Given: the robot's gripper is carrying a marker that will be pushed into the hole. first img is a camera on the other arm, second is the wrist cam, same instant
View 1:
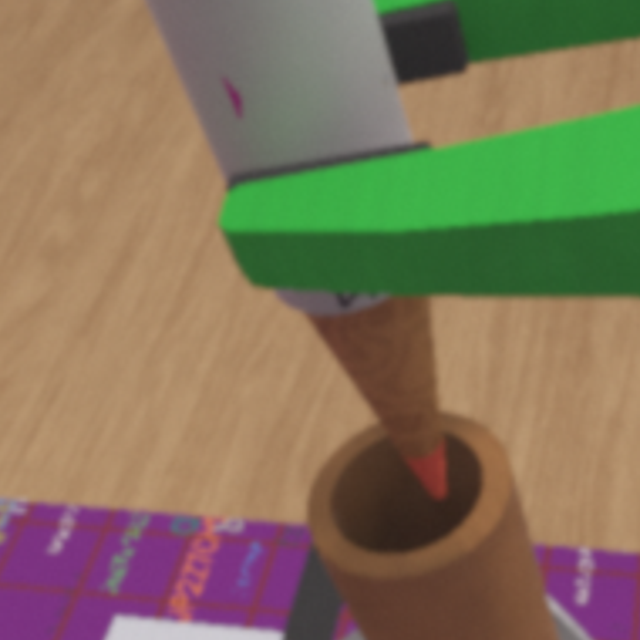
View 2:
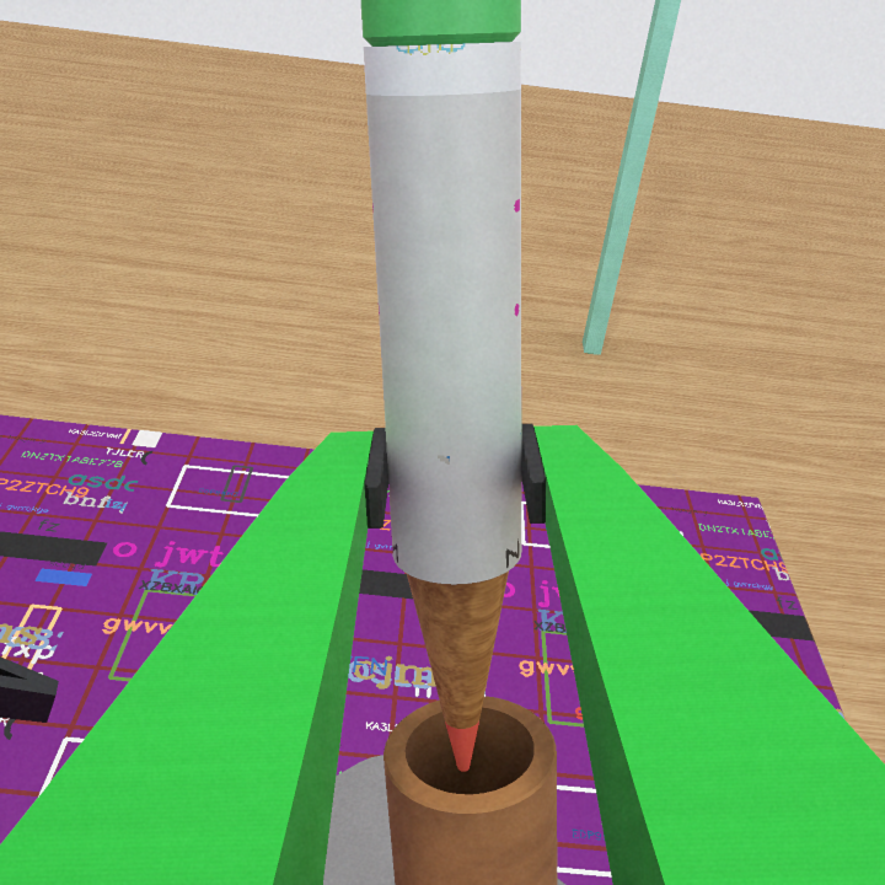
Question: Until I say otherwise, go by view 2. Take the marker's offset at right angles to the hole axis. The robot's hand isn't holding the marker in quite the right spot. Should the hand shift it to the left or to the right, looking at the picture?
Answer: It should shift it to the right.
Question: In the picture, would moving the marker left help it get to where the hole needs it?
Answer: No
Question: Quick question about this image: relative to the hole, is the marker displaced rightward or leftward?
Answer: It's displaced leftward.
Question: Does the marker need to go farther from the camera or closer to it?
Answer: Farther from the camera, by 4.6 mm.
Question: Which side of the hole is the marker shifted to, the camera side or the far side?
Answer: The camera side, 4.6 mm.
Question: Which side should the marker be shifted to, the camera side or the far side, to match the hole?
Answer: The far side, 4.6 mm.
